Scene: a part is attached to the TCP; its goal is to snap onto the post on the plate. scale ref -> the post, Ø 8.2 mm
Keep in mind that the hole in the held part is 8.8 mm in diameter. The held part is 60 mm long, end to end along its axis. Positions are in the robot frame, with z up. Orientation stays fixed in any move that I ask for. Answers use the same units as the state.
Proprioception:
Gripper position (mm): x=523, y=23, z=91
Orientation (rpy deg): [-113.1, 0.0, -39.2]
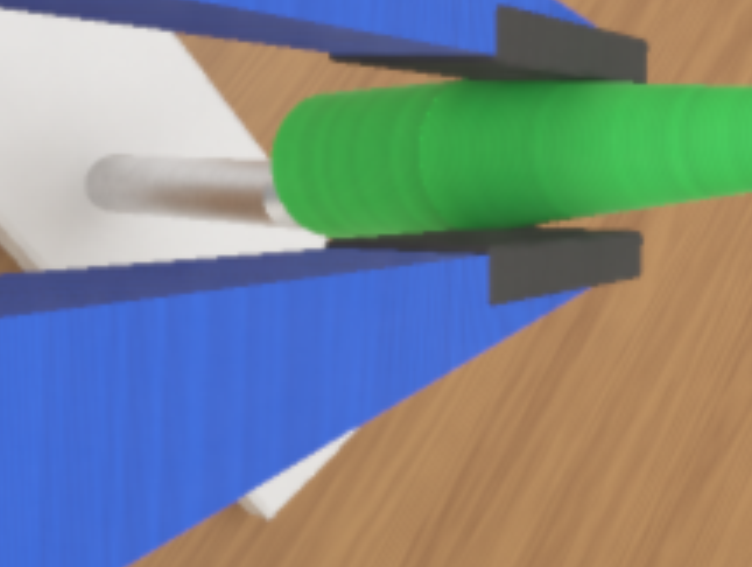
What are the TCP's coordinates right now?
x=523, y=23, z=91

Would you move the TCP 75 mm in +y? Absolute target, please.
x=523, y=98, z=91

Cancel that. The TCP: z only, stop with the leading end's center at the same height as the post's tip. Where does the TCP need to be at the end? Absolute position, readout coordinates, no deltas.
x=523, y=23, z=84
